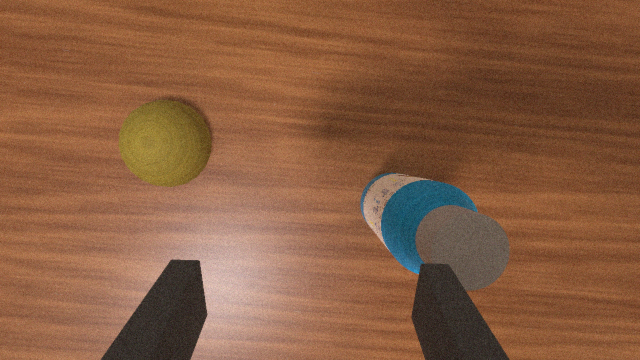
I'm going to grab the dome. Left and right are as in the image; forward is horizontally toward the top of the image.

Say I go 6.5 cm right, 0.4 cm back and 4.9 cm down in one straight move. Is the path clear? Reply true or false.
false
